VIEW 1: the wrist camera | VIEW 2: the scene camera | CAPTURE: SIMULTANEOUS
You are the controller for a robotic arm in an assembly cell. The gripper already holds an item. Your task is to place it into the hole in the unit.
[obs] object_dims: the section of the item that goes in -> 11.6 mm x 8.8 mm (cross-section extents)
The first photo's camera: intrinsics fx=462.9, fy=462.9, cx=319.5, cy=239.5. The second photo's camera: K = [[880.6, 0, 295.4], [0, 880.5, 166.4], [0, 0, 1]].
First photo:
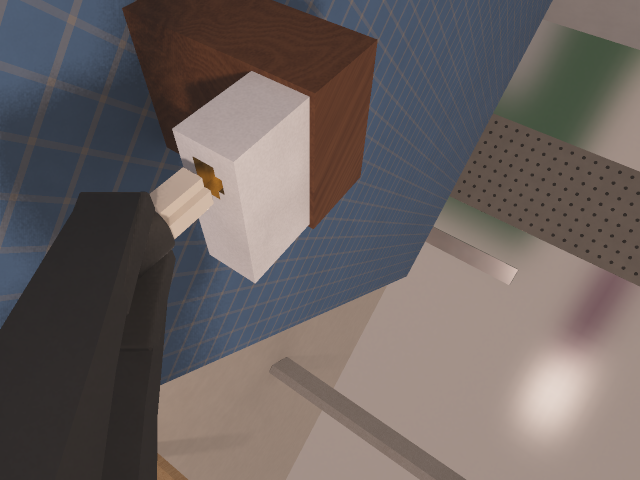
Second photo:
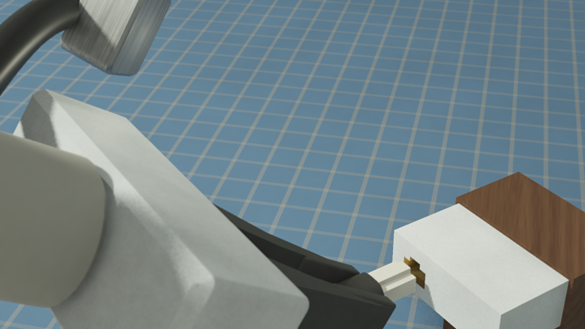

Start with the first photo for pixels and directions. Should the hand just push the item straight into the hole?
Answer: Yes. It's lined up and straight, so slide it straight in.
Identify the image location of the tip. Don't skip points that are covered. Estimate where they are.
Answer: (197, 187)
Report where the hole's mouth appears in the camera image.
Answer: (206, 178)
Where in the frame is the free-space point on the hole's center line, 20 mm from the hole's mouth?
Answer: (151, 225)
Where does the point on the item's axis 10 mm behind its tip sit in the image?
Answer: (169, 210)
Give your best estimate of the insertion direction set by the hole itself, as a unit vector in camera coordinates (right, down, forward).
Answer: [0.57, -0.65, 0.50]
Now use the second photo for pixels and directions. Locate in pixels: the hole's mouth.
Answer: (414, 272)
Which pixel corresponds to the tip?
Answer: (405, 276)
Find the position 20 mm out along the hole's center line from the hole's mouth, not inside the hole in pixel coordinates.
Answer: (370, 292)
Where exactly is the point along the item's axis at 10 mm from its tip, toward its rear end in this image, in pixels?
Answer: (384, 285)
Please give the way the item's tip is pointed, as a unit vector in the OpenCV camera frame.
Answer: [0.84, -0.30, 0.45]
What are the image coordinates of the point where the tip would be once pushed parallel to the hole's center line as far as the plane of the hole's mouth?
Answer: (414, 272)
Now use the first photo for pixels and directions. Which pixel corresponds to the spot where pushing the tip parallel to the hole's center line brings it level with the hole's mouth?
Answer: (207, 178)
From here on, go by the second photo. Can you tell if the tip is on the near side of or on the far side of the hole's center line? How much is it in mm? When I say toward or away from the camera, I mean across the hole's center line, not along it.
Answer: Near side, 0.2 mm
